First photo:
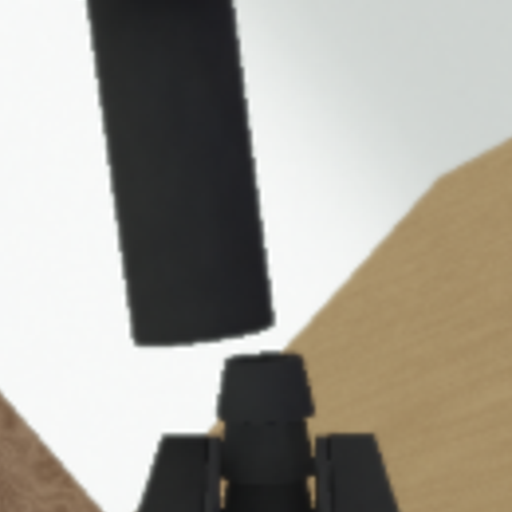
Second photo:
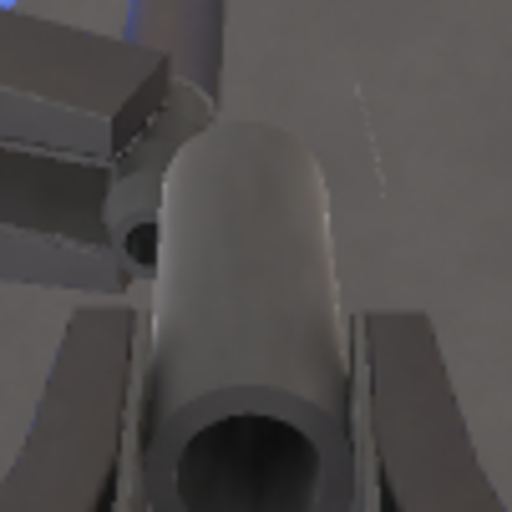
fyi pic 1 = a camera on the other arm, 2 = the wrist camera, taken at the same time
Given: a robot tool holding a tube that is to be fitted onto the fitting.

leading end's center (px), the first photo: (204, 335)
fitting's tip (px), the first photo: (263, 357)
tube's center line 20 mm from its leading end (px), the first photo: (178, 142)
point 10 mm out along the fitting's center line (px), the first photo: (260, 255)
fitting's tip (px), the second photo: (151, 244)
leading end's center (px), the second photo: (243, 194)
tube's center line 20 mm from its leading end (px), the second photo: (245, 297)
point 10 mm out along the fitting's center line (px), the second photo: (144, 304)
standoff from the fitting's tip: 1.0 mm
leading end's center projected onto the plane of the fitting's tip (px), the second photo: (243, 189)
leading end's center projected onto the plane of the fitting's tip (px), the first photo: (205, 345)
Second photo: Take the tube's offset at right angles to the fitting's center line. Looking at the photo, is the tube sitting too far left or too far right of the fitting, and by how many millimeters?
Too far right, 8.3 mm
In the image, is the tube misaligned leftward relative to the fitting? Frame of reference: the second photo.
No
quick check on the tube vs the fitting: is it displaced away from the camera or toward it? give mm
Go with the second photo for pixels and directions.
toward the camera, 6.8 mm
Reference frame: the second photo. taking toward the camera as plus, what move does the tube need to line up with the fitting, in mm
-6.8 mm
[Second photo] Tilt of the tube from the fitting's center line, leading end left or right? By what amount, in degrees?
1° left
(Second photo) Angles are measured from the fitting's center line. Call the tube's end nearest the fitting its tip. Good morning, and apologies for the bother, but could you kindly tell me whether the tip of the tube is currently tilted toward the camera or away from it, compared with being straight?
Away
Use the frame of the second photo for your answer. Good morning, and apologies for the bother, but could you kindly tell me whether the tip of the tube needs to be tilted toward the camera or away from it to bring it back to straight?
Toward
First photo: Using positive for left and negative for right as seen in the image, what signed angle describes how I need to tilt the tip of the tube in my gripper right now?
6°
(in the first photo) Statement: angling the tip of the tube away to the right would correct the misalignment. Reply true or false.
false
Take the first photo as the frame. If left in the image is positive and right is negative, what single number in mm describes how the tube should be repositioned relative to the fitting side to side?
-5.8 mm
